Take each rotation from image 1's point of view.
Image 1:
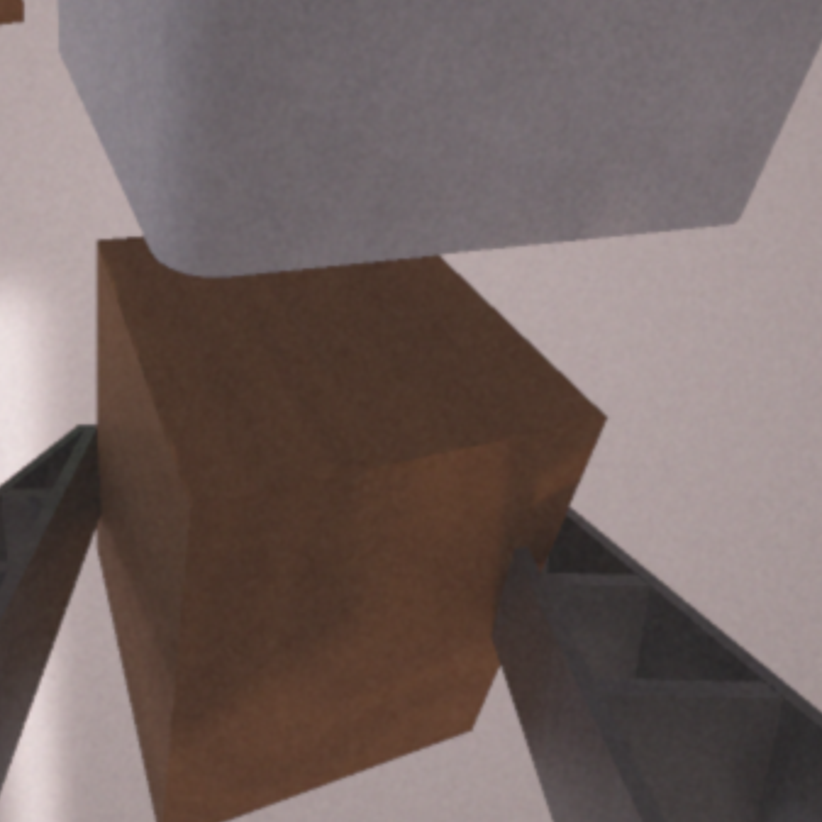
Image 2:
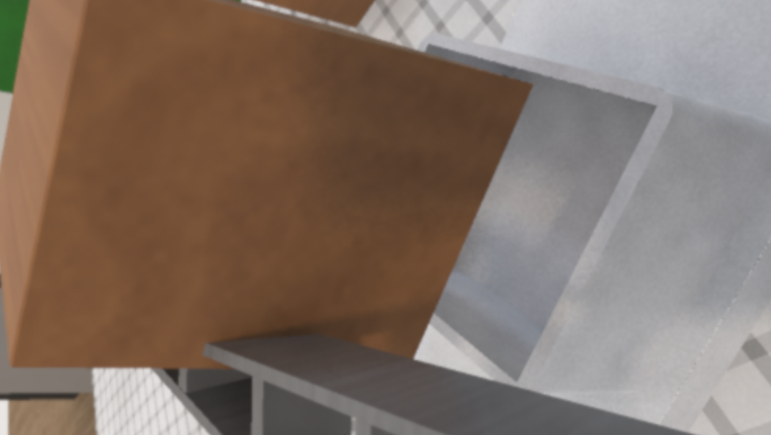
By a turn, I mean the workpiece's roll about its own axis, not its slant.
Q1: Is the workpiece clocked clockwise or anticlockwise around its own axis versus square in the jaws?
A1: anticlockwise
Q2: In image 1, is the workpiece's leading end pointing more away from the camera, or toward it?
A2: toward
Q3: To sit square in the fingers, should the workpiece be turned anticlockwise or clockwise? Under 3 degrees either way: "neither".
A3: clockwise
